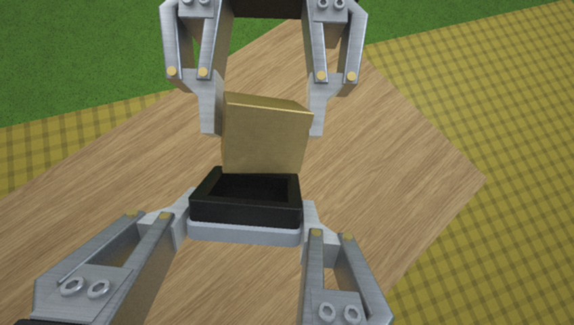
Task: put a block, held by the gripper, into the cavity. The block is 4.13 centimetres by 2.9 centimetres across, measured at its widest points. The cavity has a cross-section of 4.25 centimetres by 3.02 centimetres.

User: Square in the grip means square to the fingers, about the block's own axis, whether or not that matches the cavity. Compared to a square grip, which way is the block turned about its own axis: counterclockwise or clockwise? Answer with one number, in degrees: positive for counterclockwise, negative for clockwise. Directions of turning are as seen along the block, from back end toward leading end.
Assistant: 17.5
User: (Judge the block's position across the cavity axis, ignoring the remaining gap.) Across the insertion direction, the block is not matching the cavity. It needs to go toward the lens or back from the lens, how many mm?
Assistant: Toward the lens, 4.0 mm.
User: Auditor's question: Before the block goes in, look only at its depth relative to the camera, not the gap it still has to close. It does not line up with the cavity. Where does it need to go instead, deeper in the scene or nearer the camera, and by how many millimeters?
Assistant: Nearer the camera, 4.0 mm
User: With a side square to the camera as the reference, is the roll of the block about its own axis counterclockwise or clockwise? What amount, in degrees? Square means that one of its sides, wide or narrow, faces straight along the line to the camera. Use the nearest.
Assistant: 14.5° counterclockwise
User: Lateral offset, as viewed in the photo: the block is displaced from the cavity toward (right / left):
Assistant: Right
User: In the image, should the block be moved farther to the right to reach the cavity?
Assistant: No
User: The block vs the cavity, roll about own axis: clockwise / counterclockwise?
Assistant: Counterclockwise
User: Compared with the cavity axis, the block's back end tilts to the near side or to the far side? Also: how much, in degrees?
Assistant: 5.1° to the near side
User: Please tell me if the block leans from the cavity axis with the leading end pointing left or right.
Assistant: Left
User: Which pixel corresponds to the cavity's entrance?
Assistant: [252, 183]
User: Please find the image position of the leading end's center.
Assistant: [258, 161]
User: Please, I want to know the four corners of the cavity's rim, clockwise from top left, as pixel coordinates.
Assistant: [222, 170], [287, 176], [288, 200], [206, 193]
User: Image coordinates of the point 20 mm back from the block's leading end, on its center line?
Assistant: [263, 128]
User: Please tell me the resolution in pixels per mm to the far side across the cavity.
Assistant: 0.8
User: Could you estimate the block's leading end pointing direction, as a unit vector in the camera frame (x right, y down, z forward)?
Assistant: [-0.18, 0.88, 0.43]
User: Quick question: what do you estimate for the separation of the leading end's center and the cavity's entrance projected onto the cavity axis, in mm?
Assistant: 12.8
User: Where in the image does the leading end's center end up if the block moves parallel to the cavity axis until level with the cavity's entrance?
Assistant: [257, 180]
